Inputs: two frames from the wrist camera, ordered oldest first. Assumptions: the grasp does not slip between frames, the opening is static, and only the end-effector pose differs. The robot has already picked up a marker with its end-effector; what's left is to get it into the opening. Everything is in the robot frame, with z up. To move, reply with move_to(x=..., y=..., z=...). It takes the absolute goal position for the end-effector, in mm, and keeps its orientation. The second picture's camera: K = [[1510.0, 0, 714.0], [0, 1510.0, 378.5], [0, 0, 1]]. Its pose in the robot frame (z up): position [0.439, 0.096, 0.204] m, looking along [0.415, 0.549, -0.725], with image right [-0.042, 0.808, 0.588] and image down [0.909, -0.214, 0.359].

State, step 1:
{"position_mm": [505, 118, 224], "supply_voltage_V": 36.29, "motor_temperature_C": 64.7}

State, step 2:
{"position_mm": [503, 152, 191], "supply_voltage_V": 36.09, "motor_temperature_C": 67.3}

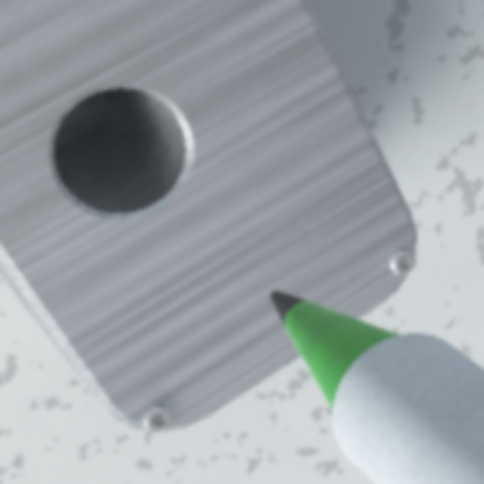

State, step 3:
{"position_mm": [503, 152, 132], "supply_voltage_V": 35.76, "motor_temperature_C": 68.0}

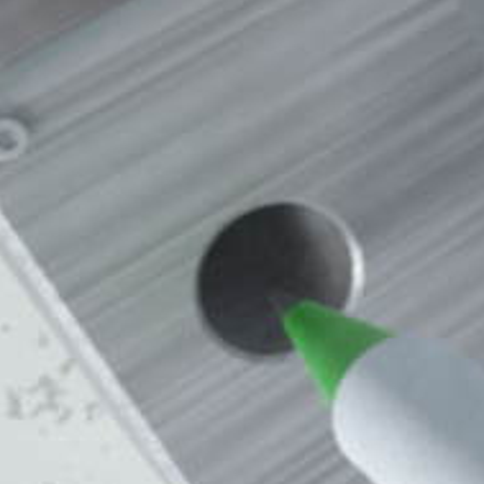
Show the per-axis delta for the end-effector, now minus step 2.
[0, 0, -59]
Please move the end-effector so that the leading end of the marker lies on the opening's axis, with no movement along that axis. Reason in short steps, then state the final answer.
Now at [503, 152, 132]
Move by [-2, 1, 0]
x: 503 - 2 = 501
y: 152 + 1 = 153
z: 132 + 0 = 132
Answer: move_to(x=501, y=153, z=132)
